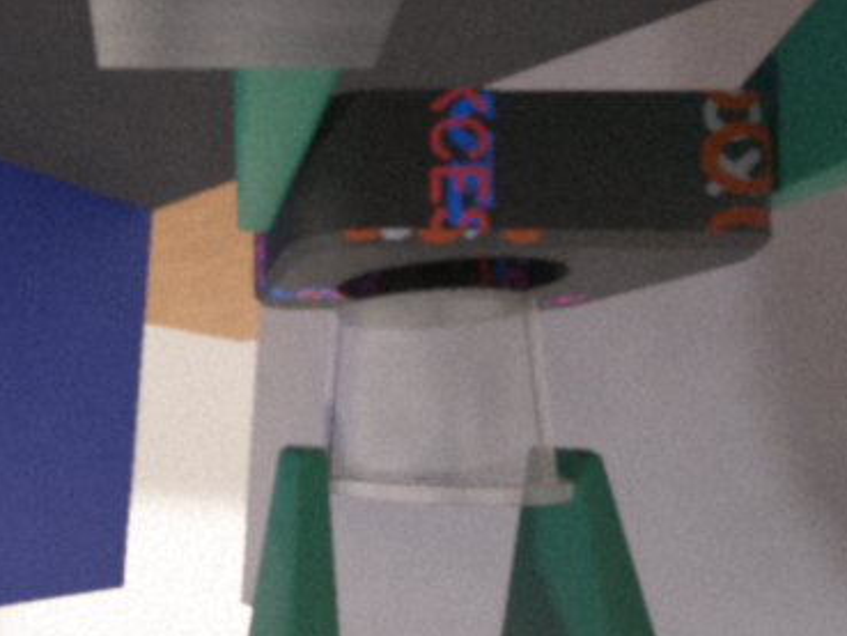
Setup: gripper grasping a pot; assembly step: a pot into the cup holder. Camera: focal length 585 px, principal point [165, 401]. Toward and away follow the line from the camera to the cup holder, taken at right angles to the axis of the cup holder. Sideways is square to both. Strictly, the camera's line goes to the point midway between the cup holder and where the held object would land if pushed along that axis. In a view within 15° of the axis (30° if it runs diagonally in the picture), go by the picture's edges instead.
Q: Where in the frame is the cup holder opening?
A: [444, 284]
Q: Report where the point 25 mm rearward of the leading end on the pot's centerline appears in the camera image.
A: [429, 487]
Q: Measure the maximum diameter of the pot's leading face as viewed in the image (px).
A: 203 px
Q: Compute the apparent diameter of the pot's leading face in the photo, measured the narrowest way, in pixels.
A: 32 px
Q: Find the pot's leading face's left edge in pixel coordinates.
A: [333, 316]
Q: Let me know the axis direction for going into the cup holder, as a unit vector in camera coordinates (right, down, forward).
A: [0.01, -1.00, 0.02]
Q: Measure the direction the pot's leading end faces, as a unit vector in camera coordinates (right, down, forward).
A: [0.00, -1.00, 0.03]
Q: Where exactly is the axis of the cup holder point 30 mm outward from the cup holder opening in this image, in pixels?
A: [444, 509]
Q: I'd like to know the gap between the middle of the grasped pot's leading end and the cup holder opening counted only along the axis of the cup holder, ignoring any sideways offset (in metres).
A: 0.0026 m
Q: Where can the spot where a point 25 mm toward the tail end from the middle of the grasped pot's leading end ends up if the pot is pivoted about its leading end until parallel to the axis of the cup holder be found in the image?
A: [427, 487]
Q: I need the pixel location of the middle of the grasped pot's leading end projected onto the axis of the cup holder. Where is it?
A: [444, 303]
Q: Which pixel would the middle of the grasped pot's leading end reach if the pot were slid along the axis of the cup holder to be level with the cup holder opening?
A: [427, 291]
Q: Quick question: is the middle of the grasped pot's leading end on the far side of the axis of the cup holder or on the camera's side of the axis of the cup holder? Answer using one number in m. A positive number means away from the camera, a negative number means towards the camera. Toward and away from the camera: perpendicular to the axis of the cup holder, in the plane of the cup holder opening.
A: +0.0041
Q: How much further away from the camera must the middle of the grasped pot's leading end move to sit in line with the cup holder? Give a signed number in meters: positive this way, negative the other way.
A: -0.0041
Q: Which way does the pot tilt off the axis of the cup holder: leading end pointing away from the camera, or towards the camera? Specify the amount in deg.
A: 0°
